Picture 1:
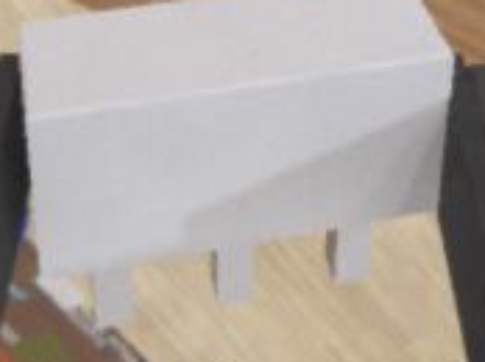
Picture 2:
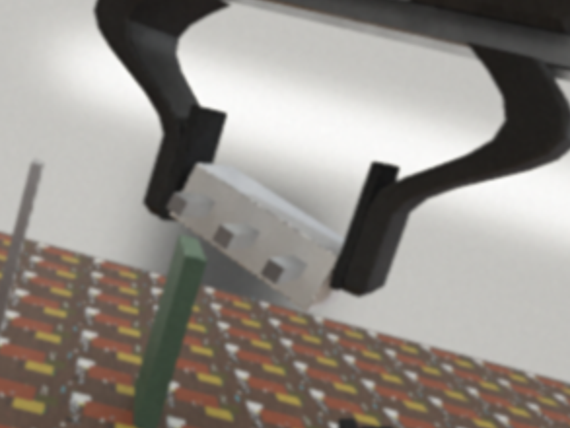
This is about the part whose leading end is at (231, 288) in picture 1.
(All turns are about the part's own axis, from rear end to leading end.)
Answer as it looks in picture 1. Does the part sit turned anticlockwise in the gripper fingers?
yes
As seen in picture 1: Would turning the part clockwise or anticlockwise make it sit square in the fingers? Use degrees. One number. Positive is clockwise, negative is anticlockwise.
13
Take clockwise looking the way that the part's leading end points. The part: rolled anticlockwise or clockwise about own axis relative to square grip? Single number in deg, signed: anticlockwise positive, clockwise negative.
13
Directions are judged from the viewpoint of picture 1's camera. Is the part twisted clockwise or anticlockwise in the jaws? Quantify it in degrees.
13° anticlockwise
